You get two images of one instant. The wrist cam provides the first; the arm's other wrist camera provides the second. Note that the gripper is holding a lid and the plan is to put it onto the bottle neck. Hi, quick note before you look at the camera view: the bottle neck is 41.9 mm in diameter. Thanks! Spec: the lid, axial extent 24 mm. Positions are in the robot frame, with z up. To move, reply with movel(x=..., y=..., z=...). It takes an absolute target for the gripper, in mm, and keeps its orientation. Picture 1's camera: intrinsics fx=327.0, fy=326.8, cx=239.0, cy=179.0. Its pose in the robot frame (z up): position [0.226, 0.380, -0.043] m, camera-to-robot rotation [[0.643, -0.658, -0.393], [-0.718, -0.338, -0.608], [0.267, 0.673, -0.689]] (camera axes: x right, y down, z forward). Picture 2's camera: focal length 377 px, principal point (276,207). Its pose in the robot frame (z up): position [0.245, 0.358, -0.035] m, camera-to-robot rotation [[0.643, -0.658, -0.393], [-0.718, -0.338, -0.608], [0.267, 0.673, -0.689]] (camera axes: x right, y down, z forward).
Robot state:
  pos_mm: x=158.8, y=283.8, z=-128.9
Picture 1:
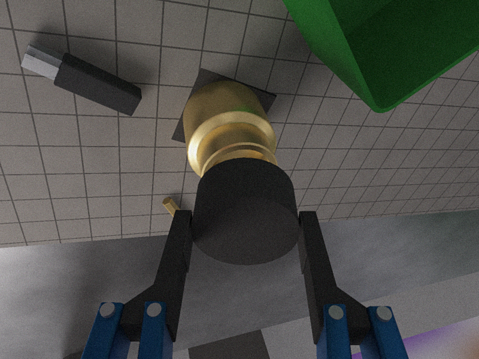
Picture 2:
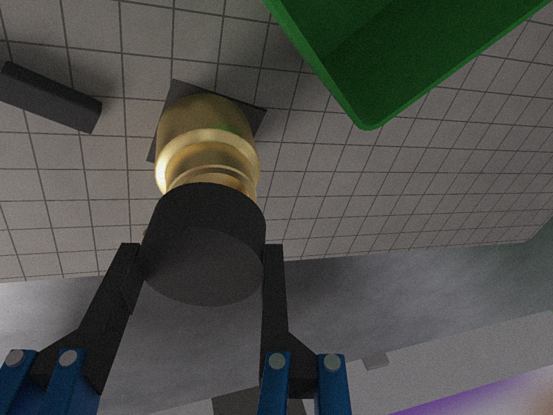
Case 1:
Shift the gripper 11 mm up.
movel(x=158.8, y=283.8, z=-117.9)
